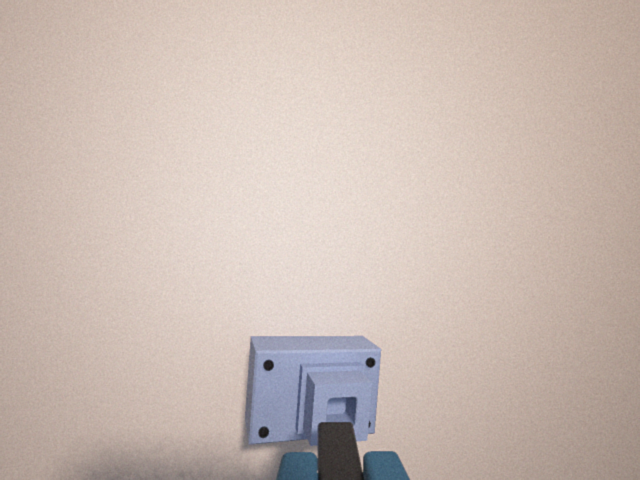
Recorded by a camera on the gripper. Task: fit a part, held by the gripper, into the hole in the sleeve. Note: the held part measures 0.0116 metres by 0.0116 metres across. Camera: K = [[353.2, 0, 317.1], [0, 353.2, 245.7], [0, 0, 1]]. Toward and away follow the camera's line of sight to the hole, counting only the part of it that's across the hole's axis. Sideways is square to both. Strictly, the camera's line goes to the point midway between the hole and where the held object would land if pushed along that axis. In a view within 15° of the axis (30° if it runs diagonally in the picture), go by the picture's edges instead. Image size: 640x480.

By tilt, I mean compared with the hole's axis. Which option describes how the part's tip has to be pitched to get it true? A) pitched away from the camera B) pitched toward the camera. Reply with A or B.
B
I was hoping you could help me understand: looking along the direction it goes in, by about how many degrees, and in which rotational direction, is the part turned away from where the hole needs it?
5° counterclockwise
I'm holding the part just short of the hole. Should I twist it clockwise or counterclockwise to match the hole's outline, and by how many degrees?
Clockwise, 5 degrees.
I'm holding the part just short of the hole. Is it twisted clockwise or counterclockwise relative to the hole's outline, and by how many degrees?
Counterclockwise, 5 degrees.
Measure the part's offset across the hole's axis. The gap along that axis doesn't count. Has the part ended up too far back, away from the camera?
No
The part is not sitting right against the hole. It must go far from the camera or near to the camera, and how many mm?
Far from the camera, by 6.2 mm.
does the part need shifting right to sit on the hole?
yes
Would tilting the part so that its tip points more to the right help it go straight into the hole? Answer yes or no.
no
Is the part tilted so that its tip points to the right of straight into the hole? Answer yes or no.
yes
